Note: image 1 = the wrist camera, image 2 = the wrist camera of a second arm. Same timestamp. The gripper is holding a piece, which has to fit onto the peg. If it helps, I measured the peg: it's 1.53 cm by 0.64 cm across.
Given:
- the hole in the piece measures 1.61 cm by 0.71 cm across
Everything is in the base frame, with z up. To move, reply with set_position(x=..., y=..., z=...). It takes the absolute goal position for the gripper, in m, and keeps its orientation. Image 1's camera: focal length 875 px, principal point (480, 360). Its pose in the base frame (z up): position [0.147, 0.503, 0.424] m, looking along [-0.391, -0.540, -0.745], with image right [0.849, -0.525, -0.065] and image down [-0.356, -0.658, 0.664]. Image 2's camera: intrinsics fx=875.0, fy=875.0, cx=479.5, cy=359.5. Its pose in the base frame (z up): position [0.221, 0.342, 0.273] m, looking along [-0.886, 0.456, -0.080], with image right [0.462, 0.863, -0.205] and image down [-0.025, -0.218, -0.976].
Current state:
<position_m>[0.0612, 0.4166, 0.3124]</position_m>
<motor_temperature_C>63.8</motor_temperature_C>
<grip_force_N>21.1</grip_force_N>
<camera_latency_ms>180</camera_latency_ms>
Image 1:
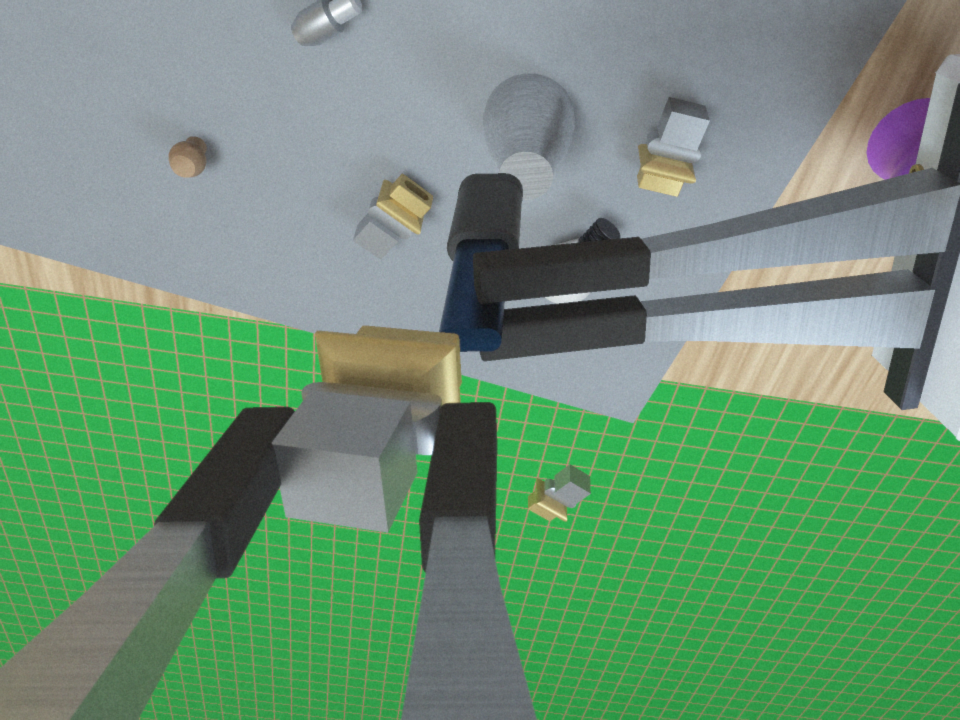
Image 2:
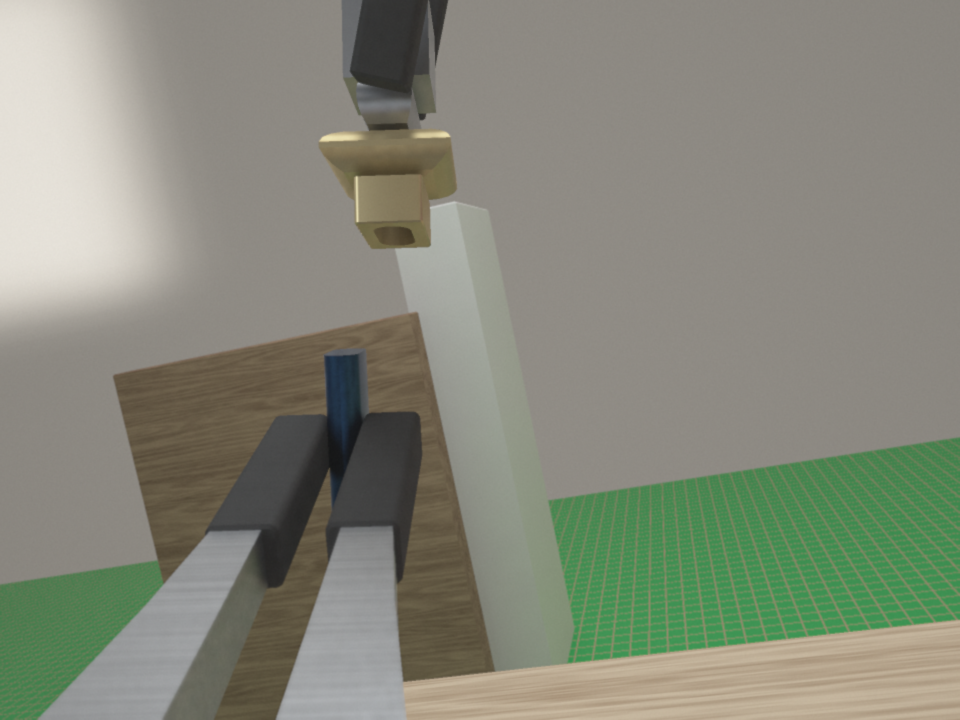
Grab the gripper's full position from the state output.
[0.0612, 0.4166, 0.3124]
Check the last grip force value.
21.1 N
